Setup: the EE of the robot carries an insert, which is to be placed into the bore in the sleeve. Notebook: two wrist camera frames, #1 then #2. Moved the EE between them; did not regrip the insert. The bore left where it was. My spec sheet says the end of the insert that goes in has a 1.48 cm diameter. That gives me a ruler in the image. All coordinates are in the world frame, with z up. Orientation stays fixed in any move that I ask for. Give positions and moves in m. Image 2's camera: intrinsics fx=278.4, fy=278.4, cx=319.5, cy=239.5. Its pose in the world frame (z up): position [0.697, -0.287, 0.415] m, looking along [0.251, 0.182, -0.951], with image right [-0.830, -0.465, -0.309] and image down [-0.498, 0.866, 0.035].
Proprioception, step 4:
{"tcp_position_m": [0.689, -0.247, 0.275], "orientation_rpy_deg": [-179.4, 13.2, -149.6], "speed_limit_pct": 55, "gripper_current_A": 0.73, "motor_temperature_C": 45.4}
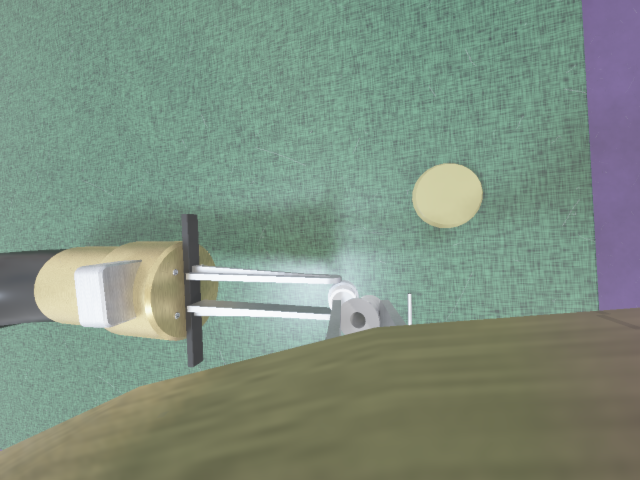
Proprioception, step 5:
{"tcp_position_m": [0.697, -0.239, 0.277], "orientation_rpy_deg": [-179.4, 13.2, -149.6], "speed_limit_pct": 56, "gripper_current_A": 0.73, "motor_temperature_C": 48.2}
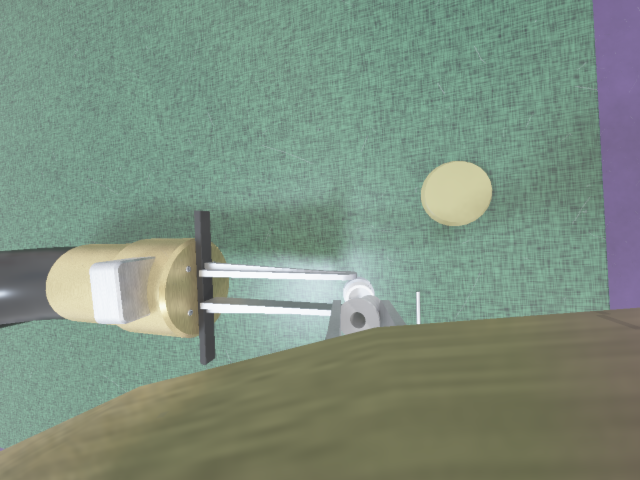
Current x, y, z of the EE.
[0.697, -0.239, 0.277]
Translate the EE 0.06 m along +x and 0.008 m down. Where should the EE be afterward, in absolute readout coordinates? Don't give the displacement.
[0.757, -0.239, 0.269]
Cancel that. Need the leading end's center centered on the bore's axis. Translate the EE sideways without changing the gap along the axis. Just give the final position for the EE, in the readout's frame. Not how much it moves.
[0.699, -0.235, 0.278]
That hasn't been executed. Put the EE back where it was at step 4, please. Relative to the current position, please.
[-0.008, -0.008, -0.002]
